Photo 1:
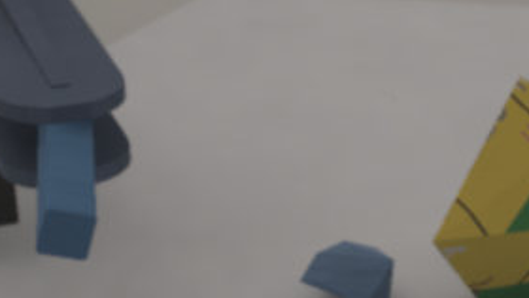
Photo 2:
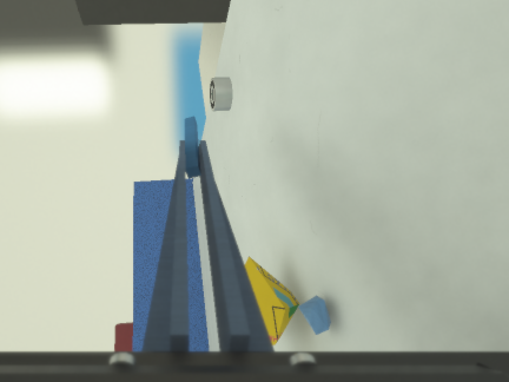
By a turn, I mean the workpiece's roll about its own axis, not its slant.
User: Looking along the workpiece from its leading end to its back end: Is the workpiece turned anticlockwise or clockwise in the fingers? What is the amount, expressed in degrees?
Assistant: 17° clockwise

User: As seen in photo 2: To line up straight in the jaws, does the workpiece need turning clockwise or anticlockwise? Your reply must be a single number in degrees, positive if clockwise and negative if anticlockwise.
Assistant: 17

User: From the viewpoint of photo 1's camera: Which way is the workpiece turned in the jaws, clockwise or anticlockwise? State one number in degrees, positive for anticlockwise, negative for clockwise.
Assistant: -17

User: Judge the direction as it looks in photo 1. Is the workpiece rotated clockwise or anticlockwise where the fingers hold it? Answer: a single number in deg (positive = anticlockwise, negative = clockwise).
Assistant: -17
